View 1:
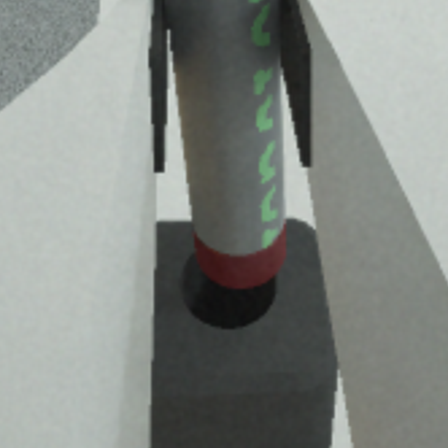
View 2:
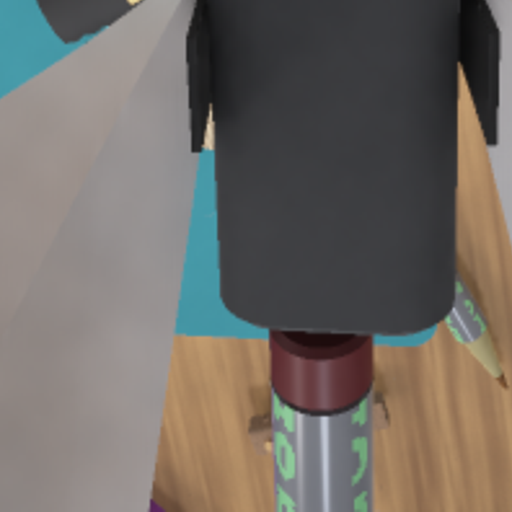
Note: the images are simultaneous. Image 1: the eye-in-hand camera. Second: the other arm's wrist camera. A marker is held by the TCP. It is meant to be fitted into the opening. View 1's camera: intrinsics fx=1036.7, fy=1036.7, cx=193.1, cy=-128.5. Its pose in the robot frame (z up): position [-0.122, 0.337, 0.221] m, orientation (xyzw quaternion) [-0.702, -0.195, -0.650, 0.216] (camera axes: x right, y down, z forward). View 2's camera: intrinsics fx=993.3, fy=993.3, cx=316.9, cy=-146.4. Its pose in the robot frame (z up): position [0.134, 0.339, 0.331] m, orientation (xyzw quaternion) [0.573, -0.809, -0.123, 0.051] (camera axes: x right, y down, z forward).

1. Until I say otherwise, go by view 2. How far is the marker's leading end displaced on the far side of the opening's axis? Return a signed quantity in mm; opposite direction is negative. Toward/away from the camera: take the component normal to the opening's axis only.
-2.0
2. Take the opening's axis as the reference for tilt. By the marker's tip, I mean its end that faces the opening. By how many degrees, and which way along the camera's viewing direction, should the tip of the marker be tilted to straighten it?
2° away from the camera
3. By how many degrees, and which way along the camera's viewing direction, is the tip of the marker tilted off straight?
2° toward the camera
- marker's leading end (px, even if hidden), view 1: (241, 249)
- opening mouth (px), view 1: (228, 282)
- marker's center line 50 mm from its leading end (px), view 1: (224, 25)
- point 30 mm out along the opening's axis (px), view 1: (225, 166)
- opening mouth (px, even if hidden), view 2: (329, 258)
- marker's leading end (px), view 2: (320, 315)
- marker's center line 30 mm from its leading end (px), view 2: (324, 491)
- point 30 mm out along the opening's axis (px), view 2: (332, 443)
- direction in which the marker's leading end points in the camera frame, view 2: [-0.02, -0.97, -0.25]
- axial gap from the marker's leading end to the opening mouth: 7.4 mm
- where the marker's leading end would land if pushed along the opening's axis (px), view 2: (319, 267)
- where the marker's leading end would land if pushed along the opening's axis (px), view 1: (241, 275)
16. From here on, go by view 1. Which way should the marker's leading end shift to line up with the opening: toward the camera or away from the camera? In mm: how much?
toward, 1.1 mm
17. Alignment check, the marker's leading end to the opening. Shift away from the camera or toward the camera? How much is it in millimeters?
toward, 1.1 mm
